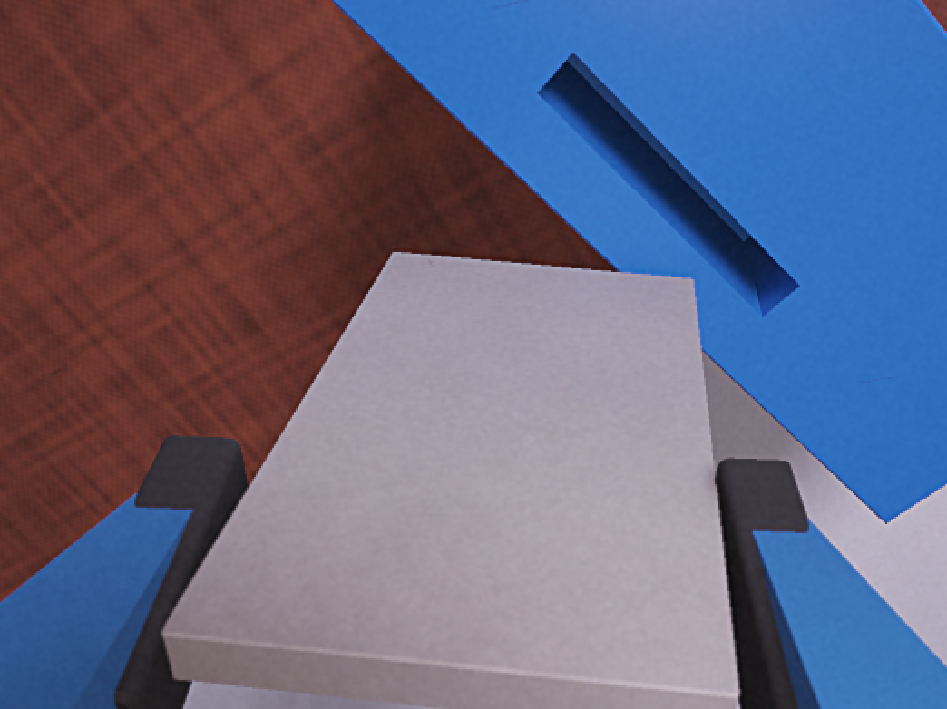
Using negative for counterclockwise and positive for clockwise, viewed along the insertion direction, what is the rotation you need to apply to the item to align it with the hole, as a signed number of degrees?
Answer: +39°
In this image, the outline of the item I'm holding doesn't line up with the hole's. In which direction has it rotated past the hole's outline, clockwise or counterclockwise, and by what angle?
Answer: Counterclockwise, 39°.
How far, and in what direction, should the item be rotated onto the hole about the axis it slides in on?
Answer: 39 degrees clockwise
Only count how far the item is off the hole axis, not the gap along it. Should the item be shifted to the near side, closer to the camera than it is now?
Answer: Yes
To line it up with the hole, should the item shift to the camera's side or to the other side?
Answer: the camera's side
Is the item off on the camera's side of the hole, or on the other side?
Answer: the other side
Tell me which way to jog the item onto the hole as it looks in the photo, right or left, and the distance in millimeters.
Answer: Right, 15.2 millimeters
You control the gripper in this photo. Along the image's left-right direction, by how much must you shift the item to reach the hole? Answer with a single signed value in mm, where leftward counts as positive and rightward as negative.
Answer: -15.2 mm
